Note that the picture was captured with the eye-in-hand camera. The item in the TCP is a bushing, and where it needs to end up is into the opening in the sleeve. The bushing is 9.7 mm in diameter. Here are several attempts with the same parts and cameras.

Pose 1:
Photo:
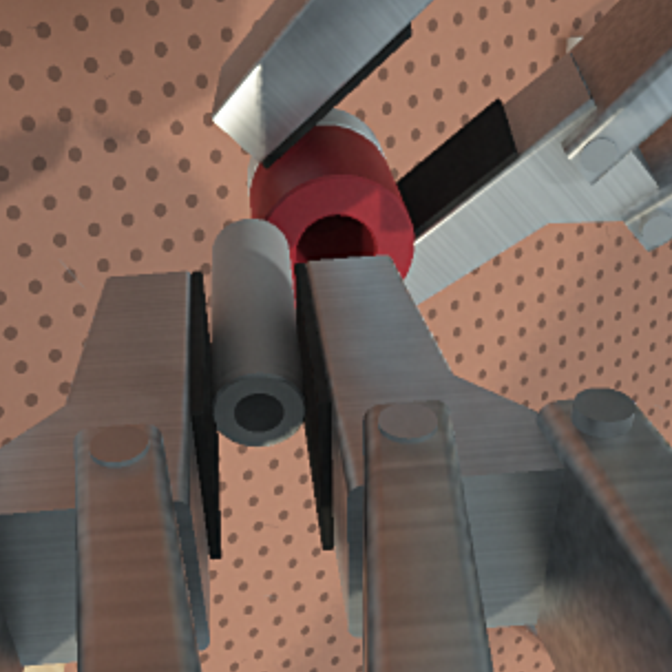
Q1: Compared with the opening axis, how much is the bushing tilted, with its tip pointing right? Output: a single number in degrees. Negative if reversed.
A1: +2
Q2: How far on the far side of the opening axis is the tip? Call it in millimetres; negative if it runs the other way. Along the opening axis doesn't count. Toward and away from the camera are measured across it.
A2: -4.6
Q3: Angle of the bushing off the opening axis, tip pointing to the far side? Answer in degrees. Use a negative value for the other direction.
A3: -3
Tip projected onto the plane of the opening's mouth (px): (248,236)
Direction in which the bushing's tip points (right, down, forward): [-0.04, -0.67, 0.74]

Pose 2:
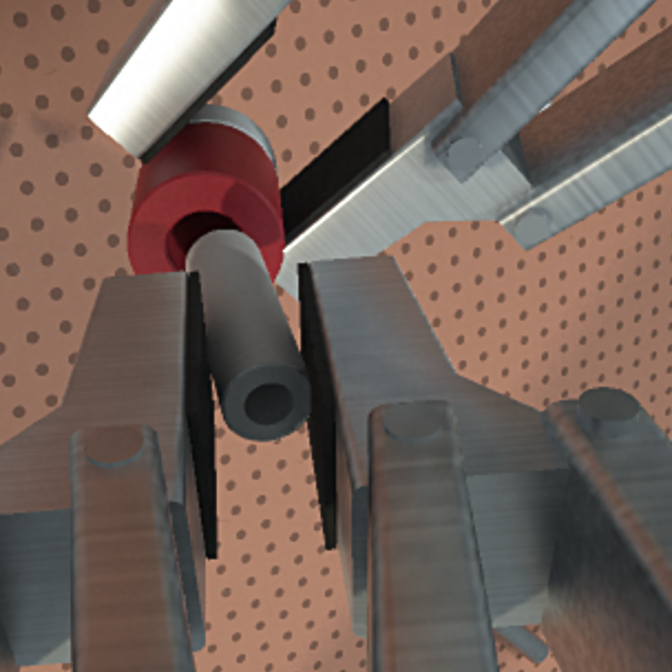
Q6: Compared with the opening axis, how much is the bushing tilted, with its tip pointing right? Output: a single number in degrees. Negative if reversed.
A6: -8
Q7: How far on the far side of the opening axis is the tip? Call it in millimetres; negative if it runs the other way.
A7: -1.7
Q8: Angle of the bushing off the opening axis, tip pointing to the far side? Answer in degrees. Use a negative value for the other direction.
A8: +1
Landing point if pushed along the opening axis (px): (223,237)
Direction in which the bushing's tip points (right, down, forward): [-0.18, -0.60, 0.78]

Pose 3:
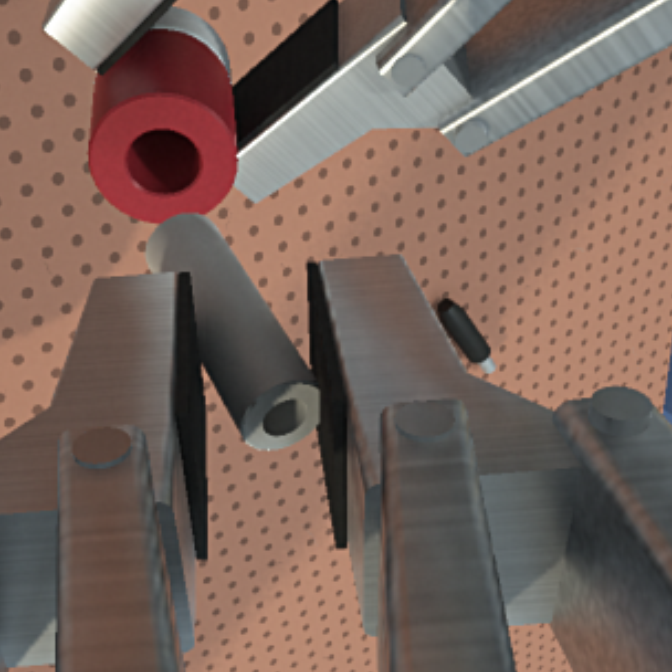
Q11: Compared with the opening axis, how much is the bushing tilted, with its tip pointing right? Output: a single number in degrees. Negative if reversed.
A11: -19
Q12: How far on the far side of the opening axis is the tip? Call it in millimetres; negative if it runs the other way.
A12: -3.6
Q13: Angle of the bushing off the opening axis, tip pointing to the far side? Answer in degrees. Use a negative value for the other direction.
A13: +3
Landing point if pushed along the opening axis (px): (181,141)
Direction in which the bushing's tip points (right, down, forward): [-0.39, -0.69, 0.61]
